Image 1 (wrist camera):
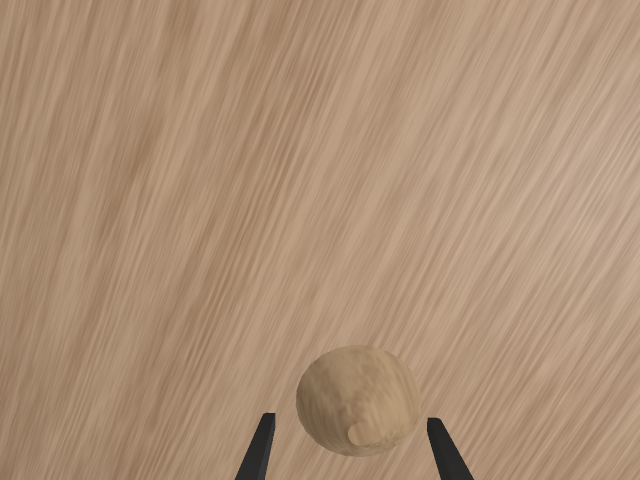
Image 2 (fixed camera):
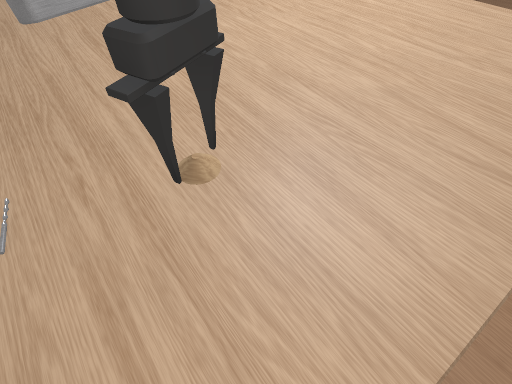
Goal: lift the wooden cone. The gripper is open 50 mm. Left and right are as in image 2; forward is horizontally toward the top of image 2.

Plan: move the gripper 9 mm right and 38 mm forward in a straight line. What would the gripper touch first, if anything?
The wooden cone
